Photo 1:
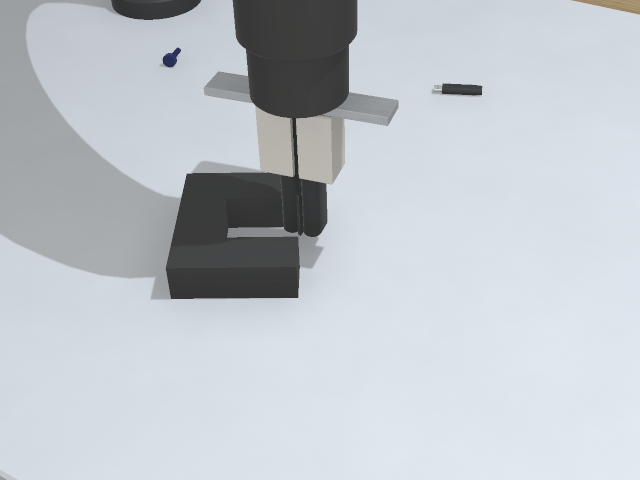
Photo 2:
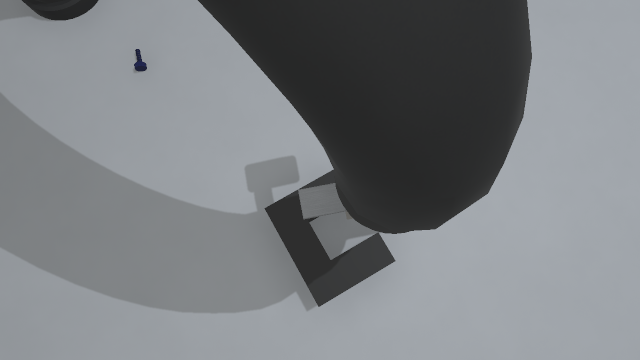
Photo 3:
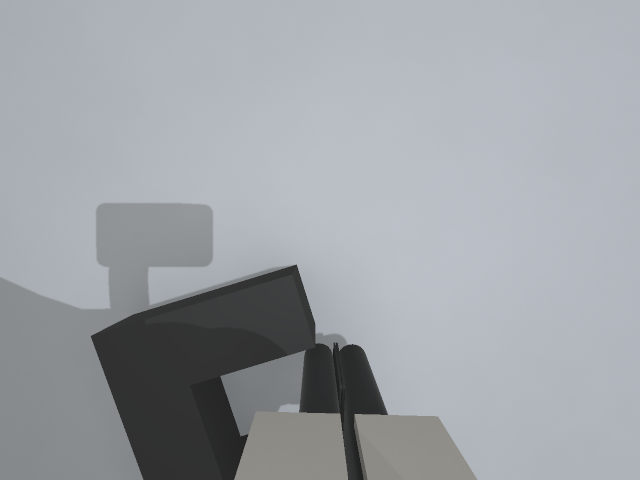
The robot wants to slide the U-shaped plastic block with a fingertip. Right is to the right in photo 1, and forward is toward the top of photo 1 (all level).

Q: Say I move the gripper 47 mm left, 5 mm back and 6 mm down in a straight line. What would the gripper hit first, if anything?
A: The U-shaped plastic block
